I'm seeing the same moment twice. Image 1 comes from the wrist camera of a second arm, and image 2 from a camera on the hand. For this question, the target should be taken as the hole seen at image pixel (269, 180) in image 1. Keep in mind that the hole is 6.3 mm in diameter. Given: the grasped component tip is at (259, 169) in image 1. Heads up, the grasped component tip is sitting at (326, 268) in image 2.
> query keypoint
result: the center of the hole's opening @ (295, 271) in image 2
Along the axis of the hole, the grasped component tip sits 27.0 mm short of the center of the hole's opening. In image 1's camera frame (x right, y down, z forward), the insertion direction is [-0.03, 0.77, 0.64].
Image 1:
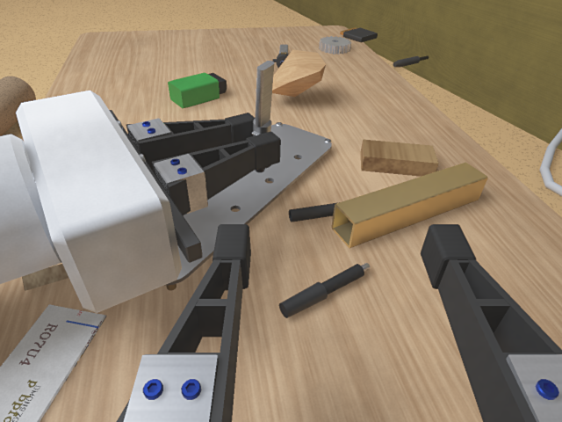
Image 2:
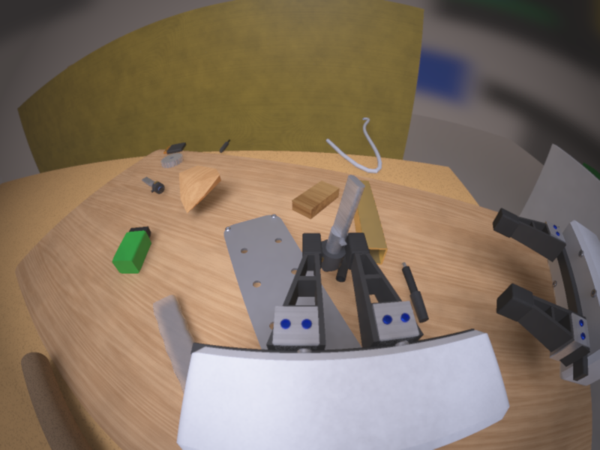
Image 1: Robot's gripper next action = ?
Tilt the grasped component's back end 3° left and 8° away from the camera, pivoting on its lower end. Shift the grasped component 6 mm right and 27 mm away from the camera. Then guide it straight in.
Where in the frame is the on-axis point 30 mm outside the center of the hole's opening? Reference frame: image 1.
(270, 141)
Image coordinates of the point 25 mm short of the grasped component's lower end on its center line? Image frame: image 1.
(261, 134)
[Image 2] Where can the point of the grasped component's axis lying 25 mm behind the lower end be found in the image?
(336, 241)
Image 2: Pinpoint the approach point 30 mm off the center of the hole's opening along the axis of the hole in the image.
(294, 243)
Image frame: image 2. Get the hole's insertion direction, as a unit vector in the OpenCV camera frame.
[0.00, 0.76, 0.65]
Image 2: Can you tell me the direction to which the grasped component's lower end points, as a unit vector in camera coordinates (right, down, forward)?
[-0.14, 0.73, 0.67]
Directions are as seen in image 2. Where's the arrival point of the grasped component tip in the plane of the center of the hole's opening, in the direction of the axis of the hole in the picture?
(322, 291)
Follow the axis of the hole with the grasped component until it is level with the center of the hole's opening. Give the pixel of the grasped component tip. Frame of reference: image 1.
(259, 205)
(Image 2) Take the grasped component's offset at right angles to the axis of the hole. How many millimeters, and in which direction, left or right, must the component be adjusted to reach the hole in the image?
21 mm, left
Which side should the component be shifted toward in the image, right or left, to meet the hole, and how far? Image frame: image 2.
Left, 21 mm
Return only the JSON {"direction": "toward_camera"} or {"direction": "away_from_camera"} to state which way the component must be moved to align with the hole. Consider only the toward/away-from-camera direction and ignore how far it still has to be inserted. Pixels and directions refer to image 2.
{"direction": "away_from_camera"}
